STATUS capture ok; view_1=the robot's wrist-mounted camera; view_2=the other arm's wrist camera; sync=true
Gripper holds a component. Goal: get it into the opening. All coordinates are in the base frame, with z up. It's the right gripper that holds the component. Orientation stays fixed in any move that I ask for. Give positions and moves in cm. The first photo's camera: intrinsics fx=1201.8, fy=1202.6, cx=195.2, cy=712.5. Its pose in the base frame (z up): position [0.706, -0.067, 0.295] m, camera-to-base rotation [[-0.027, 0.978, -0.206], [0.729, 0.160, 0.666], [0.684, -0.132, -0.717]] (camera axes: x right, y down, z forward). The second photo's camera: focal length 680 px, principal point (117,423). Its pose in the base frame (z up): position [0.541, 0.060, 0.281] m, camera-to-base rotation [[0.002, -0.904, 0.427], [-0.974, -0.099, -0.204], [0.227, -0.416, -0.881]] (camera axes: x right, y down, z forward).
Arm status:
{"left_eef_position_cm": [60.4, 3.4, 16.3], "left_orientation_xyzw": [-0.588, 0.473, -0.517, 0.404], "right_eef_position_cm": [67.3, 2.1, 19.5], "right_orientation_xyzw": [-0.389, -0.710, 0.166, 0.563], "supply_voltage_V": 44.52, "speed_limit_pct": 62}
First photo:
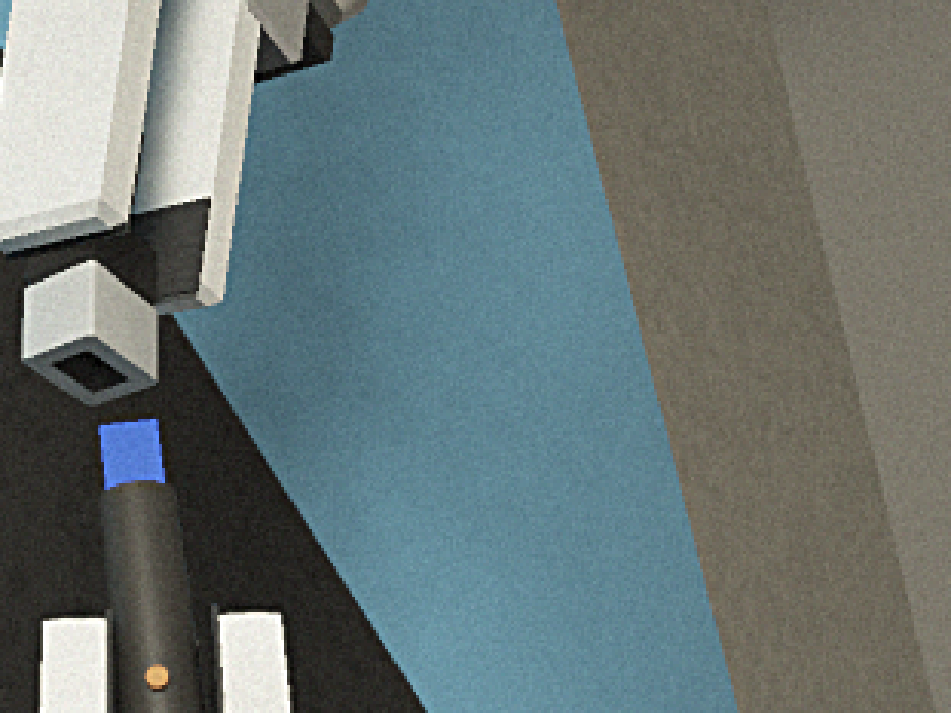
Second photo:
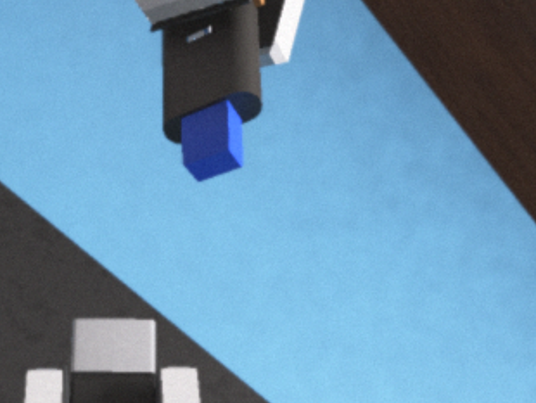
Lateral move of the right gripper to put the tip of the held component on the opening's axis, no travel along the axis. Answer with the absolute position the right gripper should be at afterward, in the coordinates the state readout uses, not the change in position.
[67.4, 3.5, 16.9]
